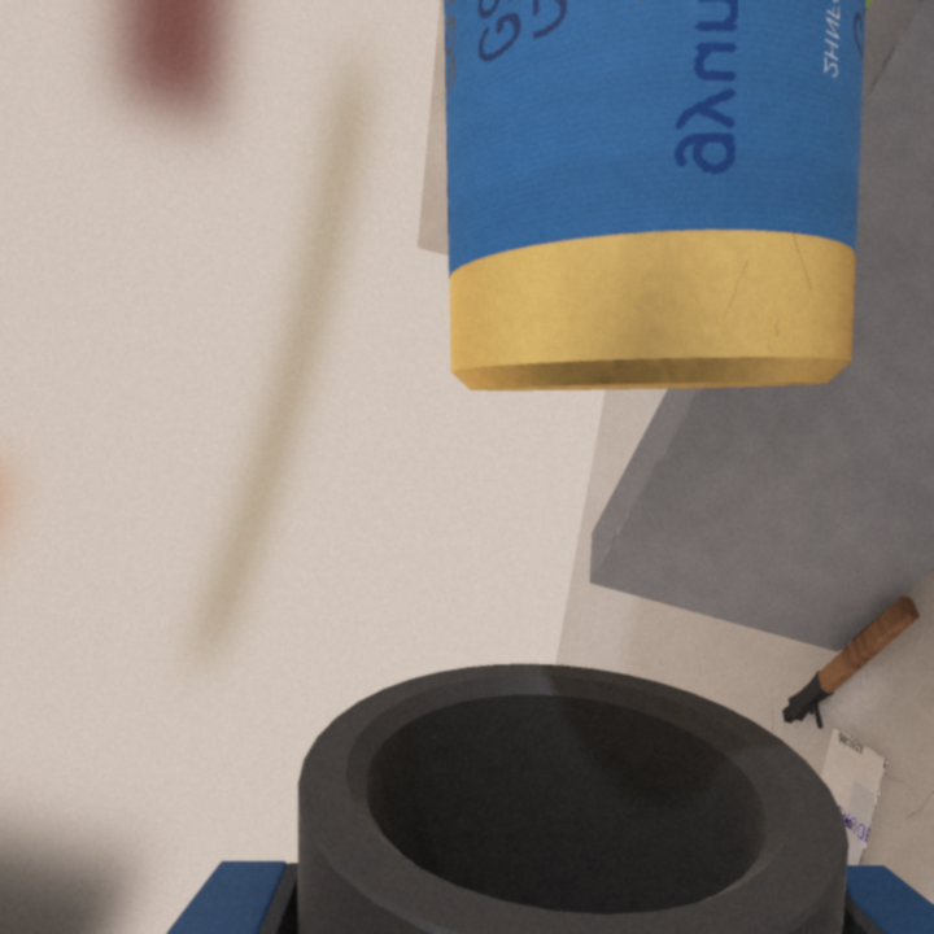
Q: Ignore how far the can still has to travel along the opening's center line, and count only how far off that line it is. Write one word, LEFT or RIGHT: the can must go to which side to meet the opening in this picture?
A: LEFT
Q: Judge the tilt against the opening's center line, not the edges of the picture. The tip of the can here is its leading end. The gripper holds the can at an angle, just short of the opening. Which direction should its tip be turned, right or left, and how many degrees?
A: Left, 2 degrees
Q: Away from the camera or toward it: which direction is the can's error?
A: Away from the camera.
